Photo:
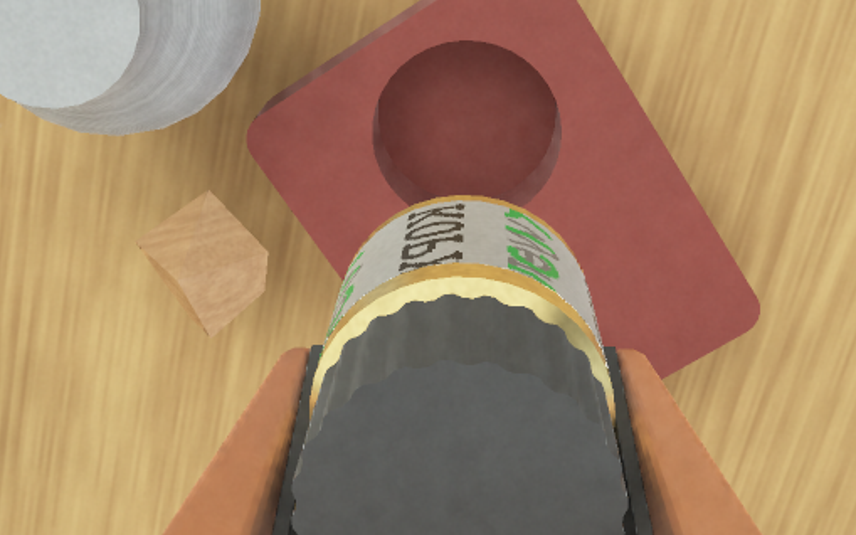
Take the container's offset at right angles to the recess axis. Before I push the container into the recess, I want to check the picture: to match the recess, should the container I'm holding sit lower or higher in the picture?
higher
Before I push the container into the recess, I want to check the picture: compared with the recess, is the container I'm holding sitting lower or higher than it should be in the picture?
lower
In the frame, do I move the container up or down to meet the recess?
up
